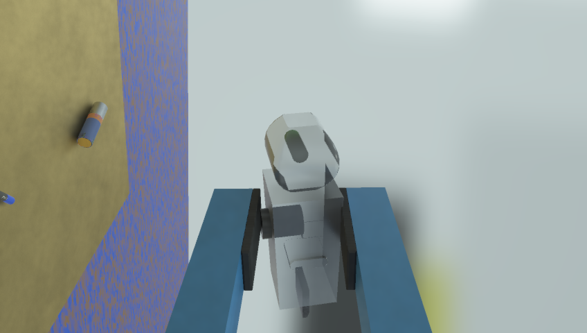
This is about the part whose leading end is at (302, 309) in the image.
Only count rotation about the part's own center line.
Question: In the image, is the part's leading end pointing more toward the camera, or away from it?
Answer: away
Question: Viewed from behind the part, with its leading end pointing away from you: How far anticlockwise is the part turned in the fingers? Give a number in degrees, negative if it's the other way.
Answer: 11.0
